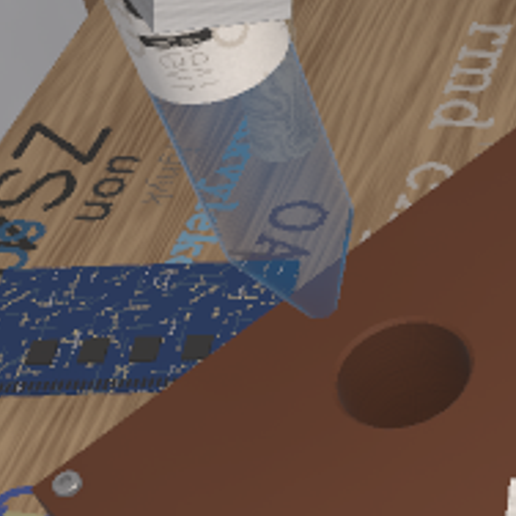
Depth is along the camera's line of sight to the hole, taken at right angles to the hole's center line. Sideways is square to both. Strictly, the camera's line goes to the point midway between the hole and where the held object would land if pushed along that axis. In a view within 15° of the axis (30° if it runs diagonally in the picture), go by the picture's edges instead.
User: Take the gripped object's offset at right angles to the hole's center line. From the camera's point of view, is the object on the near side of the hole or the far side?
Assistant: The far side.
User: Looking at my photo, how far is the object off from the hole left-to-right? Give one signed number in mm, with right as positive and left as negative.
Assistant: -9.9 mm
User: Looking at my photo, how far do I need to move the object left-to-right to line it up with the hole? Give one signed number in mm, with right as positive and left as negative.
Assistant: +9.9 mm
